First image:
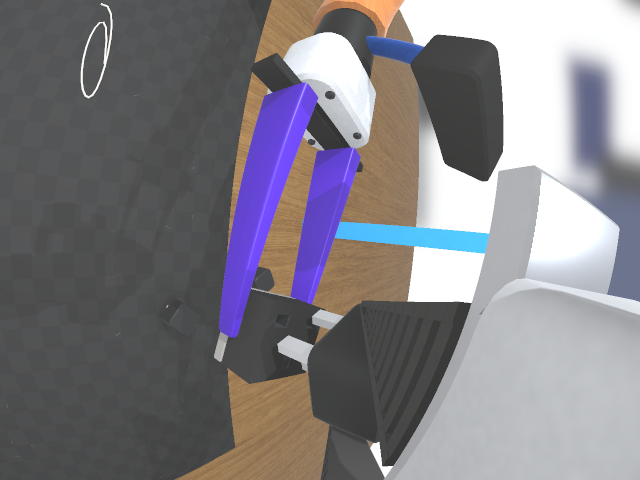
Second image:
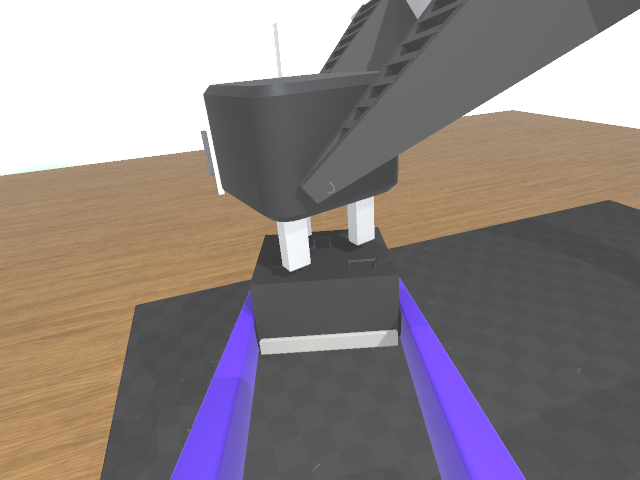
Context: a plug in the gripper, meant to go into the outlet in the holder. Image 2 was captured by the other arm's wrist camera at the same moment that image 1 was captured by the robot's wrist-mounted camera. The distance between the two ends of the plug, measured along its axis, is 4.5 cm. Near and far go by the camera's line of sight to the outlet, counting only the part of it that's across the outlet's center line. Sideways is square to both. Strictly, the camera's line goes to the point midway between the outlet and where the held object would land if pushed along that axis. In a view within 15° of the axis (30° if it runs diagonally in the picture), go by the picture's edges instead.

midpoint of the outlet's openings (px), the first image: [292, 343]
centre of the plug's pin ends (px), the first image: [302, 346]
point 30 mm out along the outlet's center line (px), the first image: [356, 371]
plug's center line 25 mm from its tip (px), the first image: [356, 367]
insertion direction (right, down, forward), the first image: [-0.82, -0.15, 0.54]
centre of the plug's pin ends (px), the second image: [312, 241]
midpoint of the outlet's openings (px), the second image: [322, 252]
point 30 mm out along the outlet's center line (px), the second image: [314, 151]
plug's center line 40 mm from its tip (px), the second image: [299, 98]
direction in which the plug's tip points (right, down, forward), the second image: [0.08, 0.90, 0.44]
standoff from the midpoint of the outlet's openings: 4 mm
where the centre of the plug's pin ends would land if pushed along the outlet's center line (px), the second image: [313, 252]
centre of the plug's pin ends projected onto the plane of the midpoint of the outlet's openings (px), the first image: [295, 343]
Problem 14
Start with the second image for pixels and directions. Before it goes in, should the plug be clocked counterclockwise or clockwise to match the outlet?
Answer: clockwise
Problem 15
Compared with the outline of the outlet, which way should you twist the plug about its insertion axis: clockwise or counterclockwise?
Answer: Twist it clockwise.
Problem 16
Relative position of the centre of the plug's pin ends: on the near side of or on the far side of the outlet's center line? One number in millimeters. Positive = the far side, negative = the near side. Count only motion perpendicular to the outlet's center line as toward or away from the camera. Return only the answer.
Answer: 0
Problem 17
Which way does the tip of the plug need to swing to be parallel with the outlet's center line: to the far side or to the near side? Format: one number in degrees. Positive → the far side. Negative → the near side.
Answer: -2
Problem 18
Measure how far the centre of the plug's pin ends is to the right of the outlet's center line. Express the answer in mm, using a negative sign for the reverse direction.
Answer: -3
